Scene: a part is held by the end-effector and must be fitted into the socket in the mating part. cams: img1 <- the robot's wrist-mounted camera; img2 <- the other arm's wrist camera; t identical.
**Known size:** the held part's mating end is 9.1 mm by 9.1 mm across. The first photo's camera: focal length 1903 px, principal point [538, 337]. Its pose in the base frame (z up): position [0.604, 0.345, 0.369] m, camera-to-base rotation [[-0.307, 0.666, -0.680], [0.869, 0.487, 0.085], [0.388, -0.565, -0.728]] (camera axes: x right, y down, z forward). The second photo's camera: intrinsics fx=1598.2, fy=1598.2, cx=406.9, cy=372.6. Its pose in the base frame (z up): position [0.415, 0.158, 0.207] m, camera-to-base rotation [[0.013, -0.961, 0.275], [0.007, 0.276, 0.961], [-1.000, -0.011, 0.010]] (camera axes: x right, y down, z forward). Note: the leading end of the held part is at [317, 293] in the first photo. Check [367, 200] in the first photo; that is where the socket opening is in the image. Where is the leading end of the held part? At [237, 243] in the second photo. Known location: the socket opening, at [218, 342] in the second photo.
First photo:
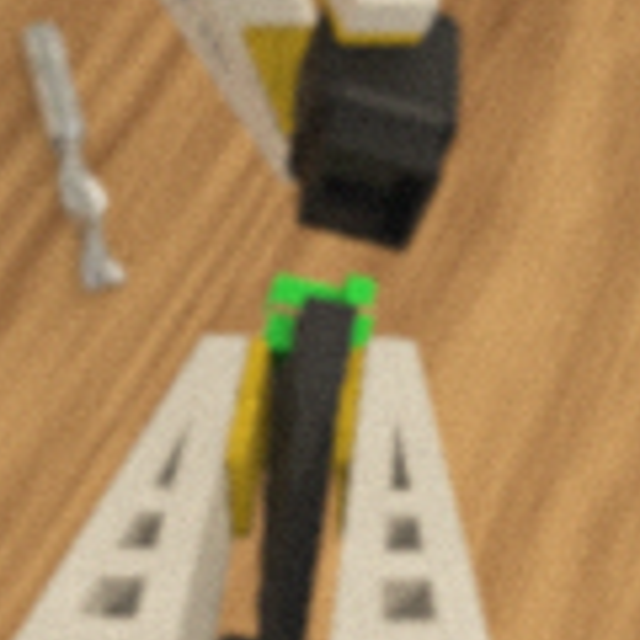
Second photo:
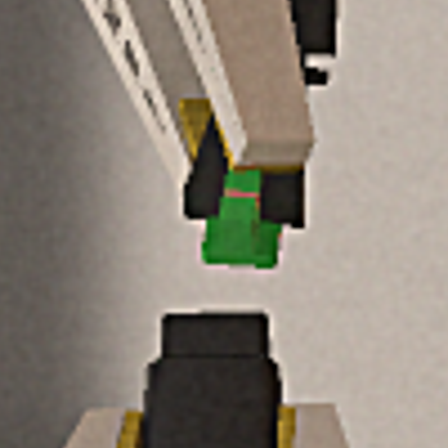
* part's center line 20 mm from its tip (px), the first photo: [298, 473]
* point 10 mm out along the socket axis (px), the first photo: [362, 273]
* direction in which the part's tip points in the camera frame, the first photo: [0.02, -0.83, 0.56]
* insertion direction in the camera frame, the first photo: [-0.01, -0.76, 0.66]
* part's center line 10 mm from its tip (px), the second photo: [248, 182]
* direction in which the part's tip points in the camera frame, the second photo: [-0.08, 0.81, -0.58]
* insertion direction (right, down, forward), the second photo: [0.04, 0.82, -0.57]
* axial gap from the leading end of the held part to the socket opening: 12 mm
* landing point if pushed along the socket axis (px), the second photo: [234, 323]
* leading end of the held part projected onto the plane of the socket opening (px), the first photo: [325, 205]
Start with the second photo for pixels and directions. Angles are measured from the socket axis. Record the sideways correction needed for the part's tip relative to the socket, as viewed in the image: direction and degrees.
Right, 7°
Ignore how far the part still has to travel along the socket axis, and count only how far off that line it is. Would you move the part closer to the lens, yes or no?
No
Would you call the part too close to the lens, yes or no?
Yes
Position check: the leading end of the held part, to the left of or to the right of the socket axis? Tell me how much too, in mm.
2 mm right
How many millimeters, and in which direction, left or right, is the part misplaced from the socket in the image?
2 mm, right
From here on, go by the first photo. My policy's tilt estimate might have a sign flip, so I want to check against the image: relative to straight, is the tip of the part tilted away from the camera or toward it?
The tip is tilted toward the camera.
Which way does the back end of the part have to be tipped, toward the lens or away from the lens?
Toward the lens
